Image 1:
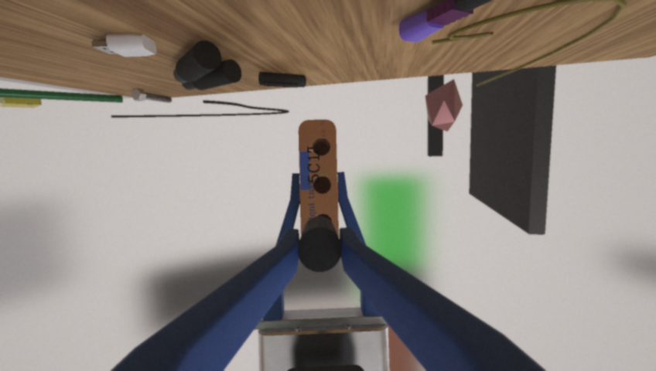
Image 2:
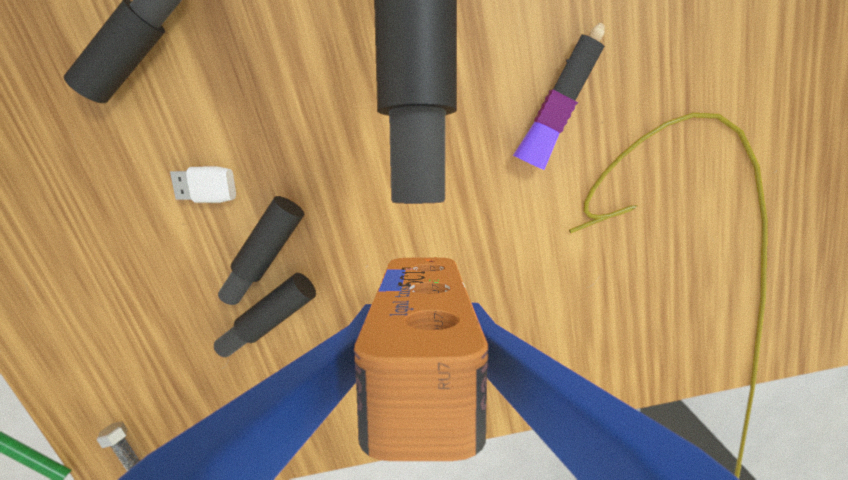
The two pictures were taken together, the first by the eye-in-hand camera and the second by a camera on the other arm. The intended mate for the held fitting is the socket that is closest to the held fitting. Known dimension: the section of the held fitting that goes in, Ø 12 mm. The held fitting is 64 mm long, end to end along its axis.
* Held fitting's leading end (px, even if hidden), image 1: (319, 227)
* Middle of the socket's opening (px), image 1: (323, 222)
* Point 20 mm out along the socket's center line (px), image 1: (323, 226)
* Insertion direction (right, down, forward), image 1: [-0.02, 0.01, 1.00]
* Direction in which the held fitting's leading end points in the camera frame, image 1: [-0.02, 0.01, 1.00]
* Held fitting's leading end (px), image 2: (418, 202)
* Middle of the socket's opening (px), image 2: (431, 319)
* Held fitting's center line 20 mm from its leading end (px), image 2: (417, 108)
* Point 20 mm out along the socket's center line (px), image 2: (431, 233)
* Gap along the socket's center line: 27 mm
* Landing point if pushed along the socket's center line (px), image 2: (419, 318)
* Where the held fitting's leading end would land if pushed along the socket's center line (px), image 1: (319, 222)

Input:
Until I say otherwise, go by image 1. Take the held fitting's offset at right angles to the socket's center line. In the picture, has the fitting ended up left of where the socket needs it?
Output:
Yes

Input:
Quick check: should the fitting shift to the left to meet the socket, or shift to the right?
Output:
It should shift to the right.

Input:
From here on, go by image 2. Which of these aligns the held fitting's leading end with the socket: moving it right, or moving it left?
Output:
Right

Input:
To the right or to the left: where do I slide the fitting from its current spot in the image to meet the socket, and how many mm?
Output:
To the right, 3 mm
